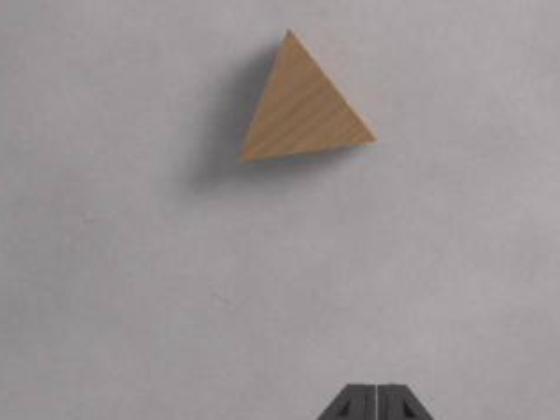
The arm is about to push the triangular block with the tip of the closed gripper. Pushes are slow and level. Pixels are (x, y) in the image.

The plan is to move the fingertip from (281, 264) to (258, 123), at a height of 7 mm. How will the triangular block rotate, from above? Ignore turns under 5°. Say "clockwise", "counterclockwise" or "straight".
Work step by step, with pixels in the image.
In the image, it goes mostly up.
The center of mass is at (302, 110).
The push's line passes left of the center of mass.
Pushing up, left of the center of mass, turns it clockwise.
Answer: clockwise
